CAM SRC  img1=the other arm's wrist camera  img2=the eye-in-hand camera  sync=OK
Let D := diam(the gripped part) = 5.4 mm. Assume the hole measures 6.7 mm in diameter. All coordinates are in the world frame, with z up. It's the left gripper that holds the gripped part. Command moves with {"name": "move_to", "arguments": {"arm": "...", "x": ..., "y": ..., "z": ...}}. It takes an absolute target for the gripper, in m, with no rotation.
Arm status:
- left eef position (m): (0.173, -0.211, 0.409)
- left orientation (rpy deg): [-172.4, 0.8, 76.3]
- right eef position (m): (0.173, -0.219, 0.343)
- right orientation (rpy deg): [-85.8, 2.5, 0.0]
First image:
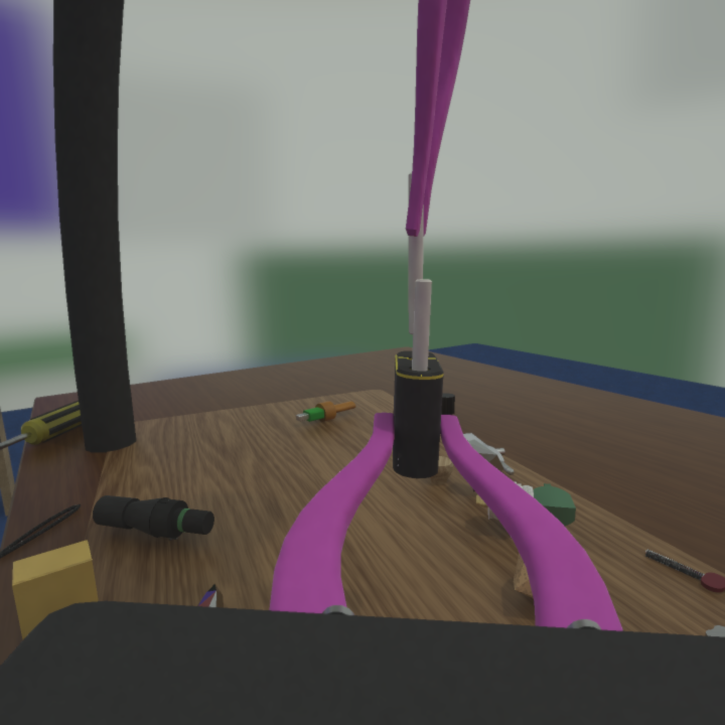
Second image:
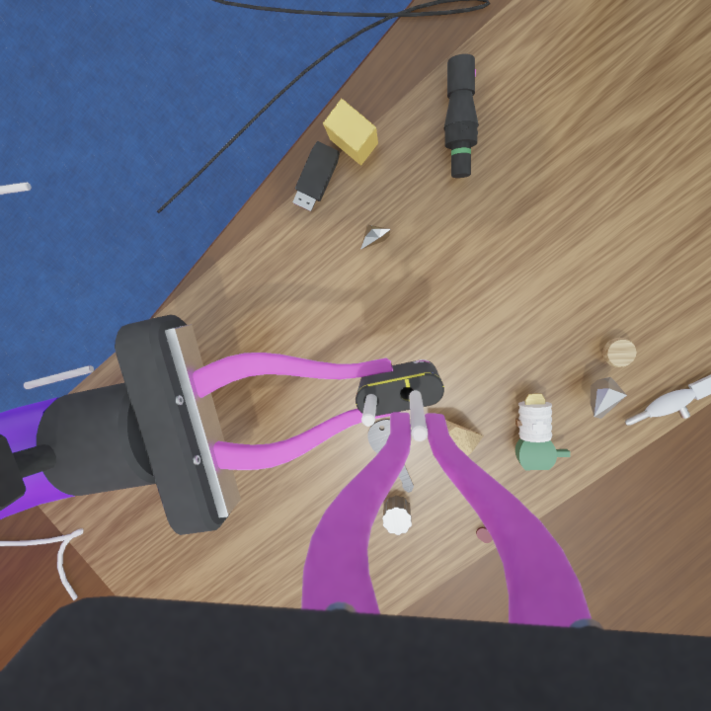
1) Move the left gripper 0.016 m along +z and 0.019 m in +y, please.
{"name": "move_to", "arguments": {"arm": "left", "x": 0.173, "y": -0.192, "z": 0.425}}
